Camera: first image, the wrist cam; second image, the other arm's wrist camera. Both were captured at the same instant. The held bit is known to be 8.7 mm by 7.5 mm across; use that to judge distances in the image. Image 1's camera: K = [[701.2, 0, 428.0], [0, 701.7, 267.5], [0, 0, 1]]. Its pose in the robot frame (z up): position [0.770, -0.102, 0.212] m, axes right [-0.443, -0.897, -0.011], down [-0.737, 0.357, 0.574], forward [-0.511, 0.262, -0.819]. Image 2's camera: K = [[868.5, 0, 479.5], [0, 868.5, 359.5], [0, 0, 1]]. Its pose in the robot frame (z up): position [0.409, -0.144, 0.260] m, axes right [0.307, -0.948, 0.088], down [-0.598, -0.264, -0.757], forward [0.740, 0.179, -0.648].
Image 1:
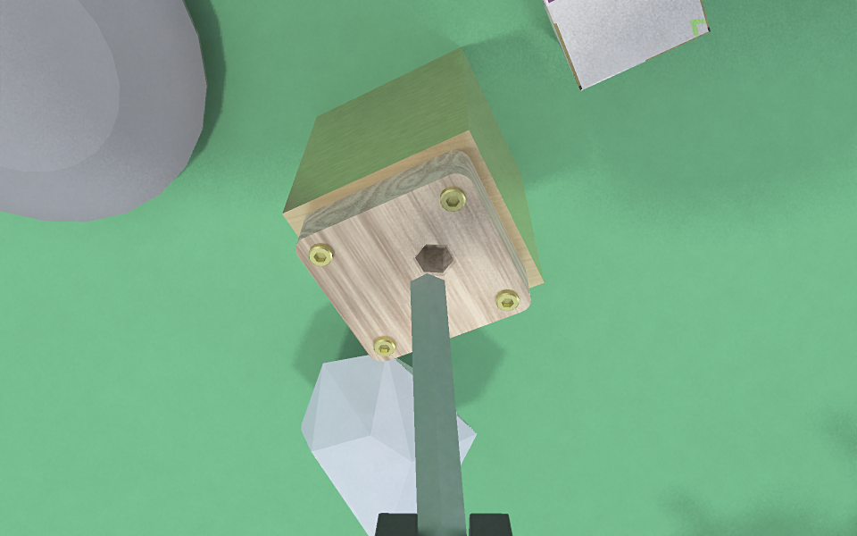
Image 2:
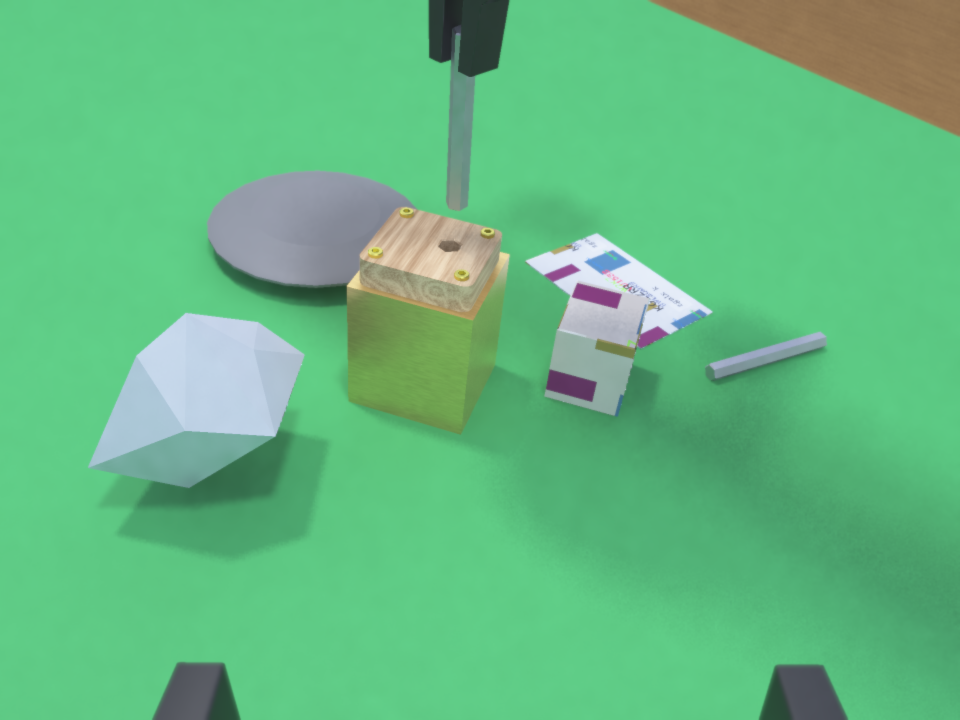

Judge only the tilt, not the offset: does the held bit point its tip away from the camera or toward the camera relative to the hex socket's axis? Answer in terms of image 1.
Toward
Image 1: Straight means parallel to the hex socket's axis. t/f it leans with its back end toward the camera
false
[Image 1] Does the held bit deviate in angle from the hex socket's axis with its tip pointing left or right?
Left
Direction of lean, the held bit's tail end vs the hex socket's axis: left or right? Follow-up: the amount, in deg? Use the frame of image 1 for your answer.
Right, 3 deg
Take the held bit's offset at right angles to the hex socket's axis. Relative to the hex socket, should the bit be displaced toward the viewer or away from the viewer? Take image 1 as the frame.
Away from the viewer
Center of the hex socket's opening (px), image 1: x=434, y=260
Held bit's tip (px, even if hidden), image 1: x=427, y=286
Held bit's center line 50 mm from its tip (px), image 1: x=439, y=490
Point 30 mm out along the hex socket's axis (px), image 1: x=433, y=342
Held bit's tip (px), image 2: x=456, y=205
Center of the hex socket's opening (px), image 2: x=449, y=245
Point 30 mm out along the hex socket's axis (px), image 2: x=455, y=176
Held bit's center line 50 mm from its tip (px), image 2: x=462, y=85
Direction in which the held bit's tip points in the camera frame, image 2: [-0.06, 0.69, 0.72]
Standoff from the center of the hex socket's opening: 16 mm
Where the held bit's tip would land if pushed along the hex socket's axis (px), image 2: x=454, y=240
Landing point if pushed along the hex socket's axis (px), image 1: x=428, y=246
